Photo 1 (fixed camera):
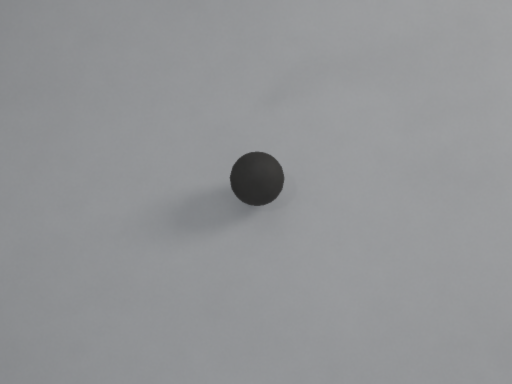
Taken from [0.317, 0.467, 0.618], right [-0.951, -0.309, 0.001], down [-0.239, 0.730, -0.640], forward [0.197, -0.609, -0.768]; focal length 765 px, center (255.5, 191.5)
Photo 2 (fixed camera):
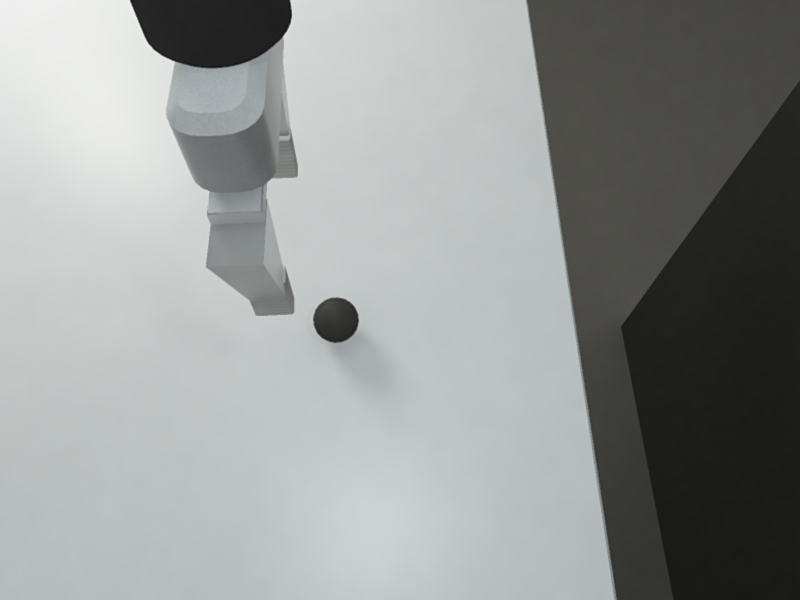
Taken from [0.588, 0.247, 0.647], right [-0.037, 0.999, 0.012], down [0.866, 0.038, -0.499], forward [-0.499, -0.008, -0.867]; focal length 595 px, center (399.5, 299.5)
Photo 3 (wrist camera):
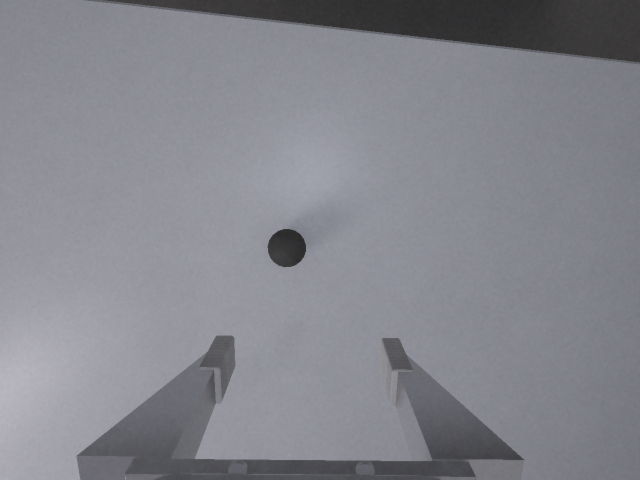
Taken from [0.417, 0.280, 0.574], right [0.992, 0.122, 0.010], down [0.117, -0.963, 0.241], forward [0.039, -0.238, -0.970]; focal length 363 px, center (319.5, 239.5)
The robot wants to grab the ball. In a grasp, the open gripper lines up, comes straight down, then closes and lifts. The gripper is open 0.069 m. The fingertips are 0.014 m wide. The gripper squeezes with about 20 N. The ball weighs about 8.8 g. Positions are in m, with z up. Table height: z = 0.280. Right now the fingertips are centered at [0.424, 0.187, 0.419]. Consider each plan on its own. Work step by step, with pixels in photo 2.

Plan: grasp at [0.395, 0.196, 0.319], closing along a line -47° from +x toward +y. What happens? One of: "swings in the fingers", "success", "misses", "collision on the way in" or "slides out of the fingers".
Open fingertips: [281, 322] and [367, 262]
Their height above the table: 0.039 m
Way in: clear.
Between the pads: nothing. They close 0.009 m short of it.
Answer: misses

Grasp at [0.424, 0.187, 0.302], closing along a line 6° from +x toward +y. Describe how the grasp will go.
Open fingertips: [309, 296] and [307, 393]
Their height above the table: 0.022 m
Way in: clear.
The fingers overlap it by 0.004 m from their tips.
They only catch its edge, so the first finger pushes it aside.
Answer: A finger catches its edge, and pushes it aside.

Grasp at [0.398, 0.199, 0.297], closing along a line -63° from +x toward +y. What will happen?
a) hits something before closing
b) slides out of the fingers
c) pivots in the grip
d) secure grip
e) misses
Open fingertips: [282, 331] and [378, 294]
Their height above the table: 0.017 m
Way in: clear.
The fingers overlap it by 0.014 m from their tips.
Width at the pads: 0.029 m
Once gripped, the pads press on it about 10° from head-on.
Weight: about 8.8 g
Center of mass: [336, 319], 0.005 m horizontally from the middle of where it's gripped
The pads can hold that.
Answer: d
